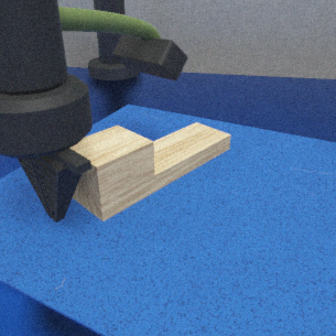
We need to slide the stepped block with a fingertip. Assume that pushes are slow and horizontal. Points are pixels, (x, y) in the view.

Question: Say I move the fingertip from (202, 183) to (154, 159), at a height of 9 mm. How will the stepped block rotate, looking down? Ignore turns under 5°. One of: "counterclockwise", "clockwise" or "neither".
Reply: counterclockwise
